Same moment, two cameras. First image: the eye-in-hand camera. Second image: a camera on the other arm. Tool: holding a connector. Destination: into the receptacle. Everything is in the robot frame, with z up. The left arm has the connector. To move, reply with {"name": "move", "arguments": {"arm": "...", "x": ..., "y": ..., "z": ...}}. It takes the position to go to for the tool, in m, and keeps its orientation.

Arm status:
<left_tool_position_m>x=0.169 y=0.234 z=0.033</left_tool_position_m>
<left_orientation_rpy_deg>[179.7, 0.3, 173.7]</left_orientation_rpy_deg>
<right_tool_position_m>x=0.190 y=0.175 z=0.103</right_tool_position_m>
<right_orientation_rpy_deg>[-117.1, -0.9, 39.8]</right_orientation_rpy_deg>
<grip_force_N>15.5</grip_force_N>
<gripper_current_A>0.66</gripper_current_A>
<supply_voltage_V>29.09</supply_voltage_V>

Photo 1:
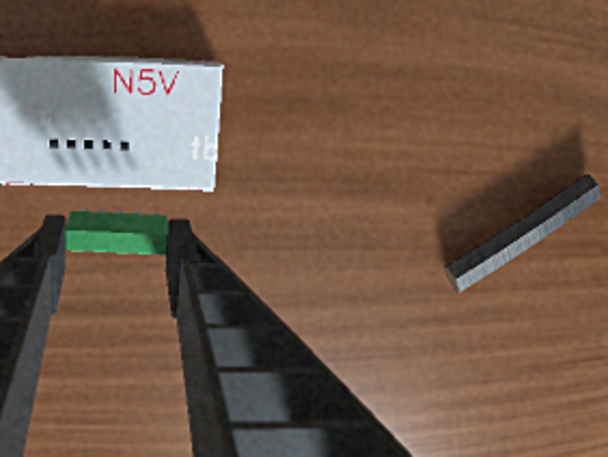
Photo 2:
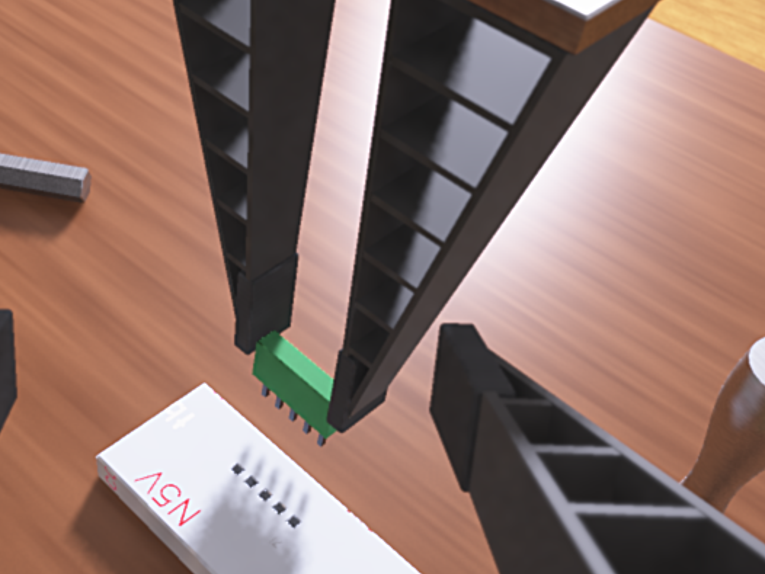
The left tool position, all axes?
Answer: x=0.169 y=0.234 z=0.033
